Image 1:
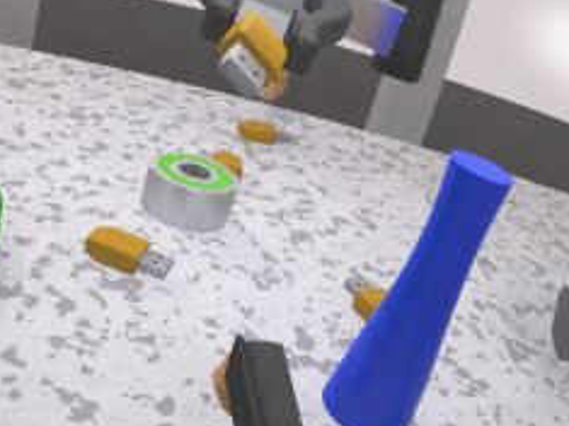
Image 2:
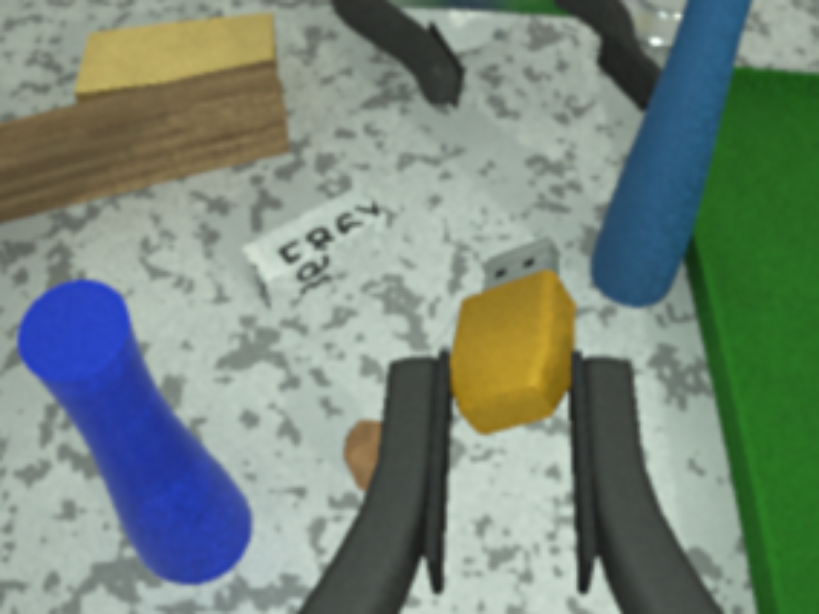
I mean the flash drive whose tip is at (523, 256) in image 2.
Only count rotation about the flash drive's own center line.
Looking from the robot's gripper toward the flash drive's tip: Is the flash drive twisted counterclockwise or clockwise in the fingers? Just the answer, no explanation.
Counterclockwise
